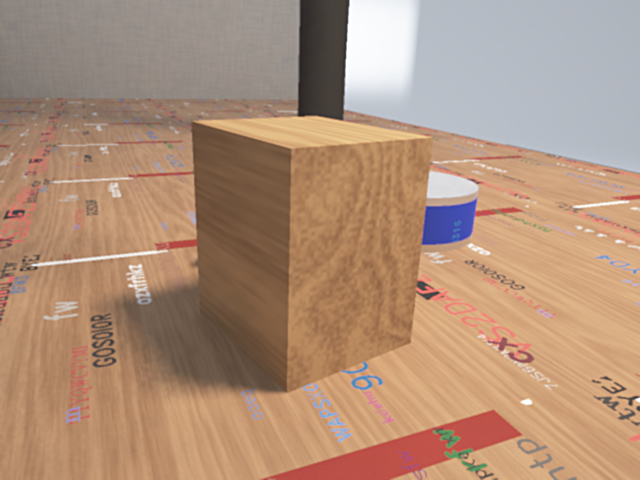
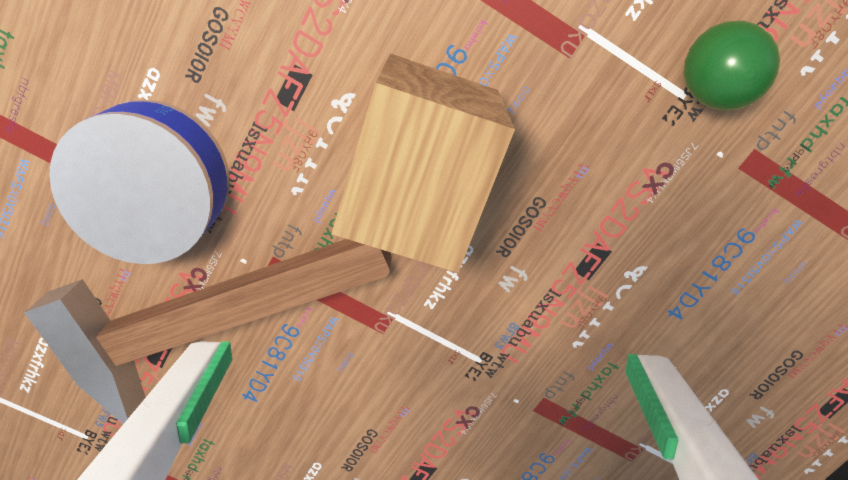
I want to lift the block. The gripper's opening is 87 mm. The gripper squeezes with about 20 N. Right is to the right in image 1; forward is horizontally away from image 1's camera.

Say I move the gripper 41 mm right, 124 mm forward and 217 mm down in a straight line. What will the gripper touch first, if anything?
The block
